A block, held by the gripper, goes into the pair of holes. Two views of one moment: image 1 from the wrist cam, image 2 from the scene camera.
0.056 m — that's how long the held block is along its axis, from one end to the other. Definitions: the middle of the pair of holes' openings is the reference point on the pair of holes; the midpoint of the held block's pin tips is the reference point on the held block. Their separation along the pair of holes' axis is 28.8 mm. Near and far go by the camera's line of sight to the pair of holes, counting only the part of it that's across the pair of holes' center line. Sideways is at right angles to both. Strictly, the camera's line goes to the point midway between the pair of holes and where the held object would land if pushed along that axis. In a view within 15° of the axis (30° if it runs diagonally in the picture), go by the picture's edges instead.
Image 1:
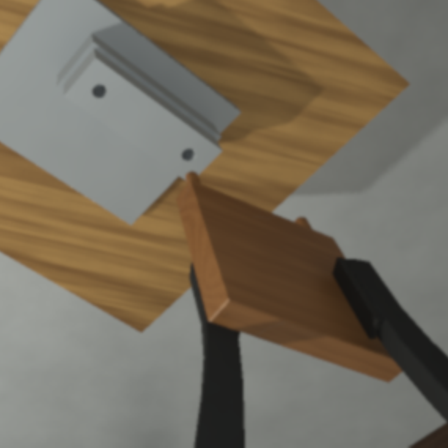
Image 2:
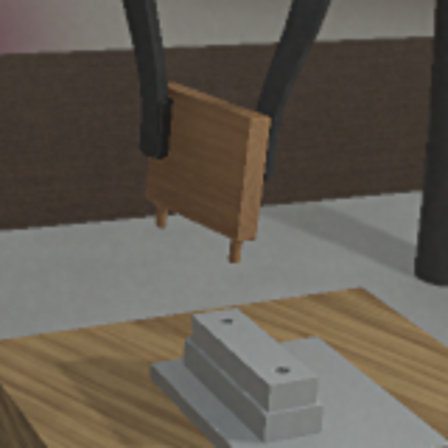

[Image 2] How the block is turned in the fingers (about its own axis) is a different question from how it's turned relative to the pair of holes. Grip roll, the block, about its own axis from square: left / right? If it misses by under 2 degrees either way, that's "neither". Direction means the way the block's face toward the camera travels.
left
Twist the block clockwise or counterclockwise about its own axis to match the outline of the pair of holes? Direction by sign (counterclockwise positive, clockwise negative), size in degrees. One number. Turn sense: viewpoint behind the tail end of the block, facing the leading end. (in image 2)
-12
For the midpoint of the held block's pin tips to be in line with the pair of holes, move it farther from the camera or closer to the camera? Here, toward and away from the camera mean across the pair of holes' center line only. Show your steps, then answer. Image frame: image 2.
Image 2: leading end at (196, 244), pair of holes at (252, 344)
Image 1: leading end at (247, 198), pair of holes at (145, 124)
Let g be the gap along the axis, d the offset away from image 2's camera, and s the offset to the right in image 2
s ≈ -23.4 mm
In image 2 it looks 37.6 mm out along the axis: 0.91 g + 0.41 d + 0.01 s = 37.6
In image 1 it looks 36.3 mm out along the axis: 0.49 g + 0.87 d + 0.09 s = 36.3
Solving: g = 29.1 mm, d = 27.8 mm
Answer: closer
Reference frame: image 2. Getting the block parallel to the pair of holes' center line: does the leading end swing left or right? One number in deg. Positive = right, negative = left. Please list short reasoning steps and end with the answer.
Leading end at (196, 244)
50 mm back along its center line: (209, 115)
If it were straight, that would be at (200, 117)
The difference has a component of 8.1 px right
At about 2.69 px/mm, that's 8.1 / 2.69 = 3.0 mm
Its tail end leans asin(3.0 / 50) = 3° that way, so its leading end points left
Answer: +3
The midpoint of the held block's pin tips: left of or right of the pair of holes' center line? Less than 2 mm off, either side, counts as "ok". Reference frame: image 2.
left
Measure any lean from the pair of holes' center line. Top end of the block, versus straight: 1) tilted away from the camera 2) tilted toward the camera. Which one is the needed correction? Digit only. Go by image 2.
2
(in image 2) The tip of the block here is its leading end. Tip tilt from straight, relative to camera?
4° toward the camera.
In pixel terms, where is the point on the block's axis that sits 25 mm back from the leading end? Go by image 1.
(271, 252)
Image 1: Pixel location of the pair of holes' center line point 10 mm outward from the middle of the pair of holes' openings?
(149, 136)
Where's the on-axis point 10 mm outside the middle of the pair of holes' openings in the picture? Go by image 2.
(253, 320)
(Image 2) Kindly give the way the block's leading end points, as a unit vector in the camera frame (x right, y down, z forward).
[-0.12, 0.91, 0.40]
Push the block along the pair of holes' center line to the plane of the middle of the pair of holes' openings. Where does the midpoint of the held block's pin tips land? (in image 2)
(193, 312)
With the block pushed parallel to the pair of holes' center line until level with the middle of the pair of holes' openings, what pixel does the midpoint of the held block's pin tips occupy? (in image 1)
(223, 156)
